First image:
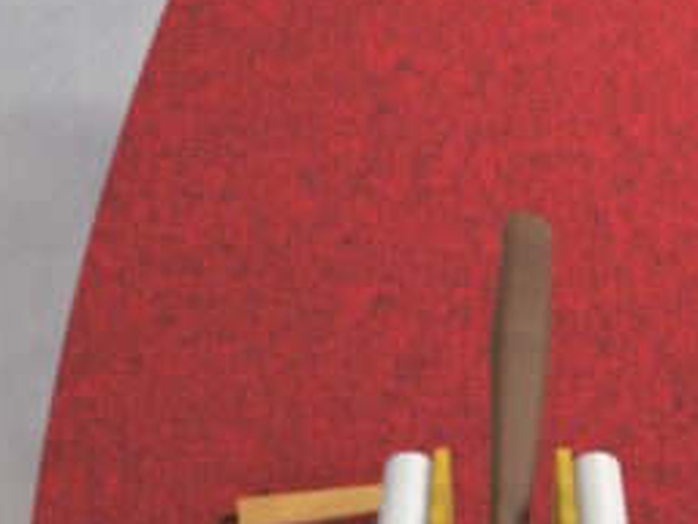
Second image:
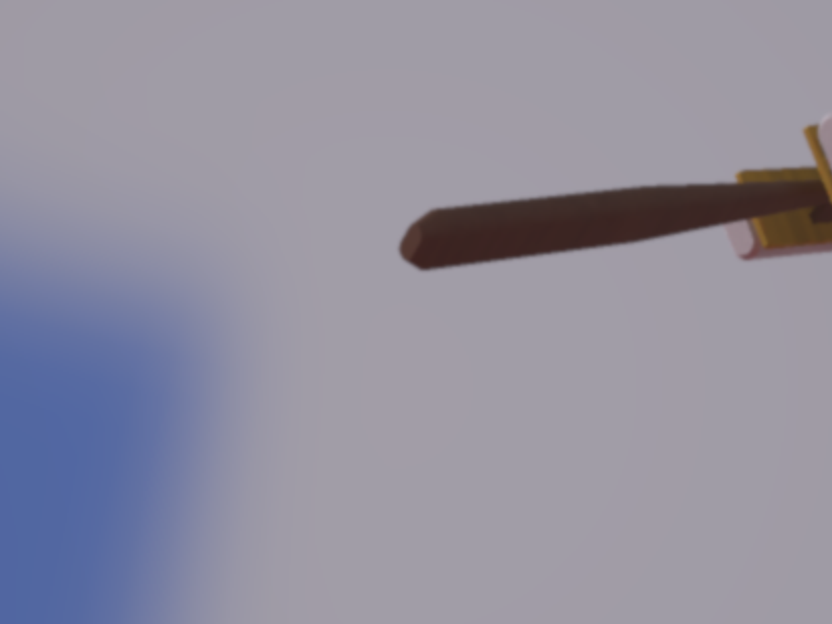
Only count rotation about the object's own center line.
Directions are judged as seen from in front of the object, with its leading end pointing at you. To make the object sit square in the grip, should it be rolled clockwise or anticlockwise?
Clockwise
